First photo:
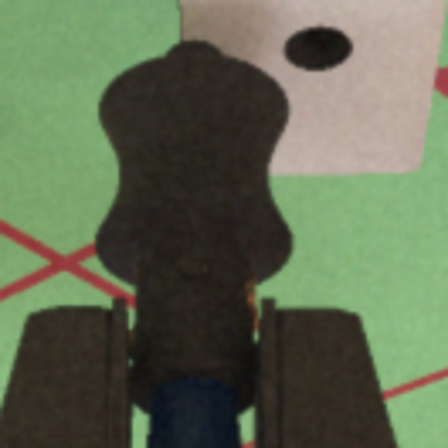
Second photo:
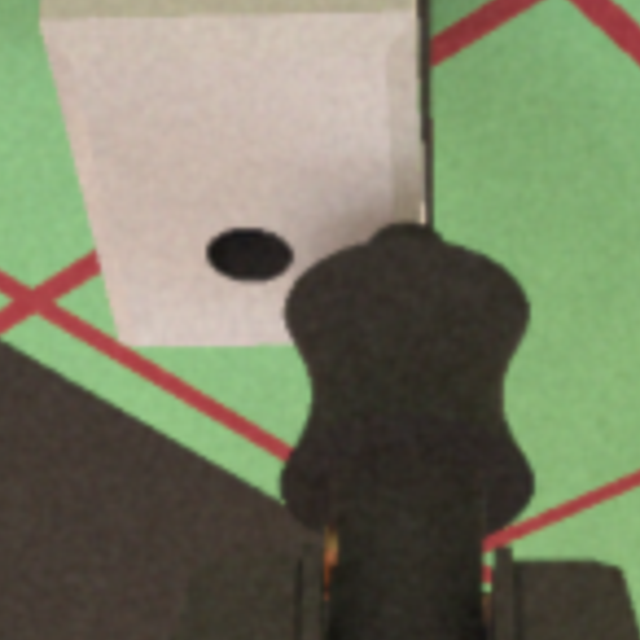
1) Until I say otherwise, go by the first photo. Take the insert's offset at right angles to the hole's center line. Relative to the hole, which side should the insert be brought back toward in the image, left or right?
Right
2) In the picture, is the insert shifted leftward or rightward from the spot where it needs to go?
It's shifted leftward.
